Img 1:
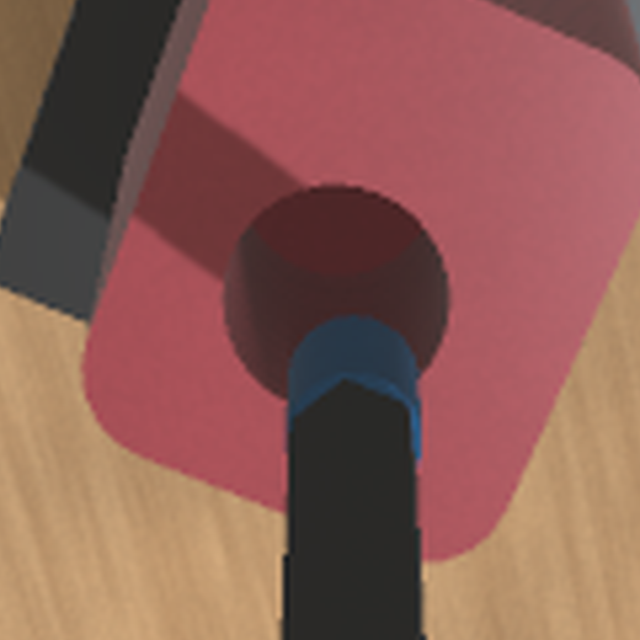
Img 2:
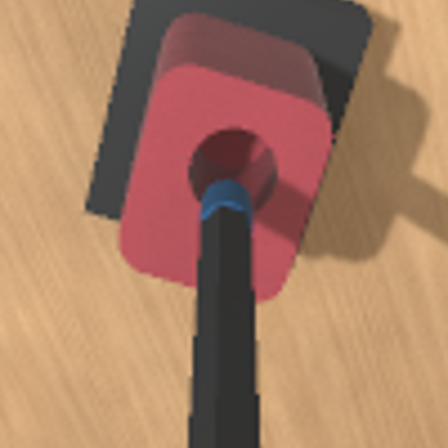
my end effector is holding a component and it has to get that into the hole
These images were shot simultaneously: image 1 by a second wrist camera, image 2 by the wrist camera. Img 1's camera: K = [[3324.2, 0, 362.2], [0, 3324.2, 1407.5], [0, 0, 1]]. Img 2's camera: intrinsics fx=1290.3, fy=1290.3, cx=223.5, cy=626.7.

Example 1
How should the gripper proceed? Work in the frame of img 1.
It's lined up and straight, so slide it straight in.
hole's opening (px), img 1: (336, 301)
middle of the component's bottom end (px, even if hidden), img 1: (353, 377)
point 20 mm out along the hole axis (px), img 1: (334, 390)
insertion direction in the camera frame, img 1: [0.00, -0.58, 0.82]
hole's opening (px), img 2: (233, 174)
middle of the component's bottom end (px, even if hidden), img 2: (226, 204)
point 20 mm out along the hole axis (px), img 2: (233, 207)
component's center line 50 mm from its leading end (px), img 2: (225, 312)
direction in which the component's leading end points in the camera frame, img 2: [0.00, -0.58, 0.82]
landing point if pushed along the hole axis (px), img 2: (226, 175)
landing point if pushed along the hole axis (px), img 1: (354, 300)
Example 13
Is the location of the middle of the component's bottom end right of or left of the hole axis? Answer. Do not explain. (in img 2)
left
